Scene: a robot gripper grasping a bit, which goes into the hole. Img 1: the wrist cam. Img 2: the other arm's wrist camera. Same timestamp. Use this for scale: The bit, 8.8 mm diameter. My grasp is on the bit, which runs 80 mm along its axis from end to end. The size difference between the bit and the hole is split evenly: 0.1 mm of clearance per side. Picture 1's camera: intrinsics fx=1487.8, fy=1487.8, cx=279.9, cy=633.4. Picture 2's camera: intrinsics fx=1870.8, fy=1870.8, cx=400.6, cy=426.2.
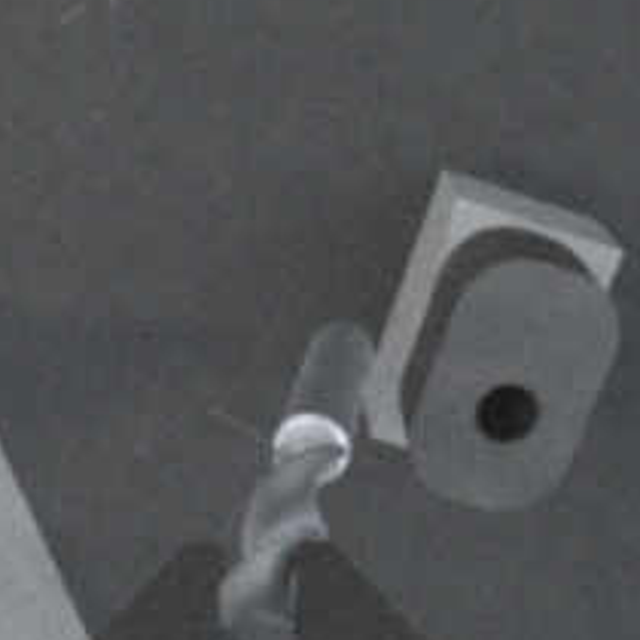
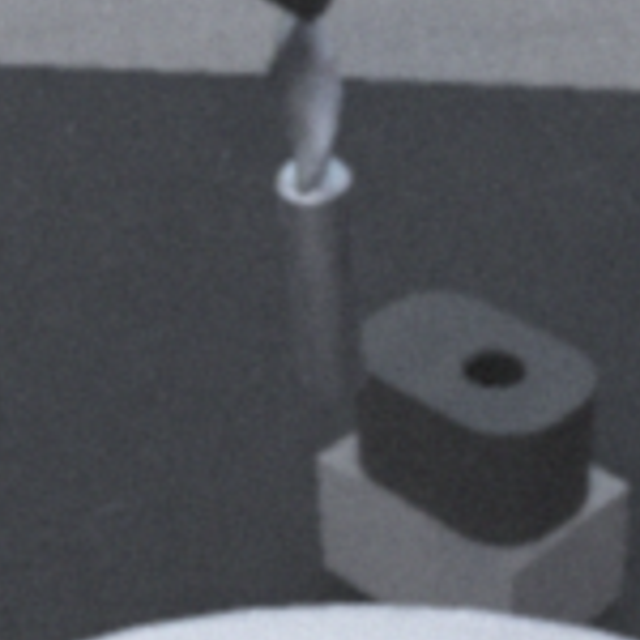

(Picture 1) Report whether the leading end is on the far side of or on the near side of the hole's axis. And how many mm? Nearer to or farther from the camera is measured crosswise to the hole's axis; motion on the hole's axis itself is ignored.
19.6 mm to the near side
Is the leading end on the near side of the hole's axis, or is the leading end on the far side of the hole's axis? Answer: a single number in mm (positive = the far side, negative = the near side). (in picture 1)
-19.6
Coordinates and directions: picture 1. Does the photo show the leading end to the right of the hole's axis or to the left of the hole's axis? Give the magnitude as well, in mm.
19.6 mm left
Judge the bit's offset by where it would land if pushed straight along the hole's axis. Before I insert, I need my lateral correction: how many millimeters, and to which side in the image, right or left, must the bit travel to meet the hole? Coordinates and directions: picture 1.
19.6 mm, right
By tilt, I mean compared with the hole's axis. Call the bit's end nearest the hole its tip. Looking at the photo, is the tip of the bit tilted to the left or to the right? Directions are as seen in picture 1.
To the right.
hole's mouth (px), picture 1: [507, 415]
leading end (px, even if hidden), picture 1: [342, 351]
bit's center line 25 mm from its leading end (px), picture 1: [321, 418]
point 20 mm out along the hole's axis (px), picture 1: [527, 465]
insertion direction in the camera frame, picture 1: [0.00, -0.46, 0.89]
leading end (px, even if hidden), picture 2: [335, 381]
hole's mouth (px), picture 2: [494, 367]
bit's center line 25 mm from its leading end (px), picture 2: [319, 241]
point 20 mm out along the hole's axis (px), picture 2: [496, 252]
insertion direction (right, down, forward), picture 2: [0.02, 0.78, 0.62]
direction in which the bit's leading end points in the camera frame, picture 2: [0.05, 0.68, 0.73]
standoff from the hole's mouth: 10.5 mm
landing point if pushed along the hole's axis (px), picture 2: [338, 441]
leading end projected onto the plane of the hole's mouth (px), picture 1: [340, 330]
